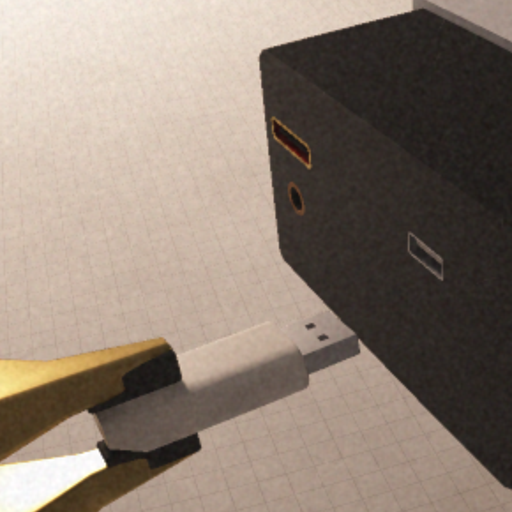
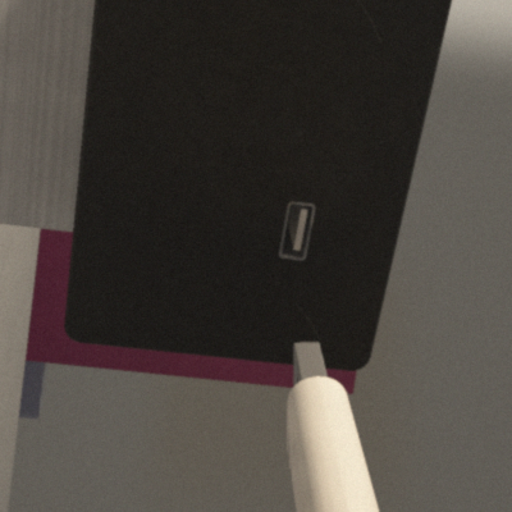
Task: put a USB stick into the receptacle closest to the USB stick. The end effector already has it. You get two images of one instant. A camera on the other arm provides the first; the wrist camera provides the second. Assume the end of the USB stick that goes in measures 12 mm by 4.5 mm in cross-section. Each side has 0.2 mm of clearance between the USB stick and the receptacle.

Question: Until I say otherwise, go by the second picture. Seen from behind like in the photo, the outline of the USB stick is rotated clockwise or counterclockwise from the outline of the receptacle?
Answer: counterclockwise
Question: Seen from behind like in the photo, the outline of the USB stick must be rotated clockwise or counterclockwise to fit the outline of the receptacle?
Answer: clockwise
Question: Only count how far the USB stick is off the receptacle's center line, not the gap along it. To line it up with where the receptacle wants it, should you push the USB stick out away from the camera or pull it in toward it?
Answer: Pull in
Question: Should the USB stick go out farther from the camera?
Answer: No
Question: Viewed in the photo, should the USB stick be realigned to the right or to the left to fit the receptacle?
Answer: Right
